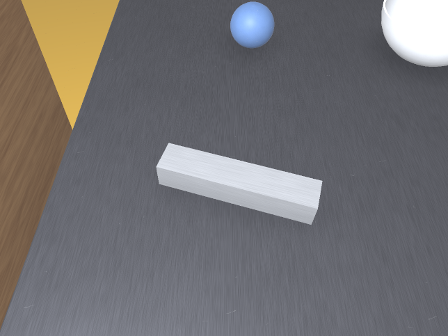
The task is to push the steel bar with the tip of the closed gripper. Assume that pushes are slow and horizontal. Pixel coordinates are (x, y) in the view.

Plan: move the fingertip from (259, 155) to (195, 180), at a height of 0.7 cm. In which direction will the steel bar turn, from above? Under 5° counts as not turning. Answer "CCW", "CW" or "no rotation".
CCW
